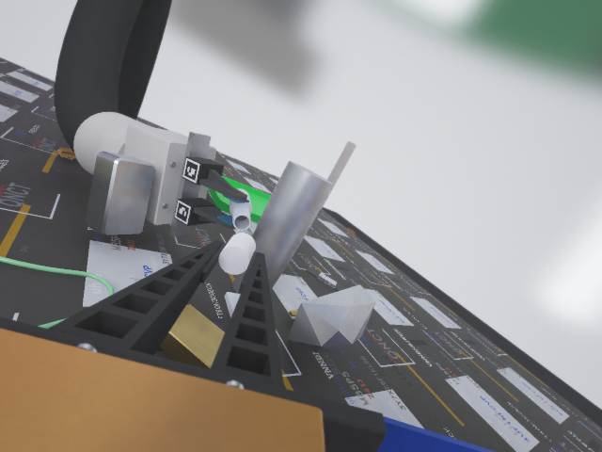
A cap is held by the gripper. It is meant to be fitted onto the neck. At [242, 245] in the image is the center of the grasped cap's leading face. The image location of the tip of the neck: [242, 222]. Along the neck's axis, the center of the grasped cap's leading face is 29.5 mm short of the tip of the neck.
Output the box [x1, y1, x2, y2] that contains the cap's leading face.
[229, 232, 255, 257]
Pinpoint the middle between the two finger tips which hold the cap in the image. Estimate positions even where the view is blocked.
[239, 251]
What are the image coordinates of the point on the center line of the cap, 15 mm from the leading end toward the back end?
[237, 254]
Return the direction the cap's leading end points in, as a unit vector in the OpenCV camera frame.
[0.00, -0.28, 0.96]
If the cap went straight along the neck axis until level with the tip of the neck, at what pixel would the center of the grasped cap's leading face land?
[241, 227]
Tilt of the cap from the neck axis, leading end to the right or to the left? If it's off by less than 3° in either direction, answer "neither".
right
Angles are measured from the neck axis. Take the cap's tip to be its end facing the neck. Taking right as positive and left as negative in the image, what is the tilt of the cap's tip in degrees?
12.2°
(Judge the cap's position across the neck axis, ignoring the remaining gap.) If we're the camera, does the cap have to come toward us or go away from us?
toward us
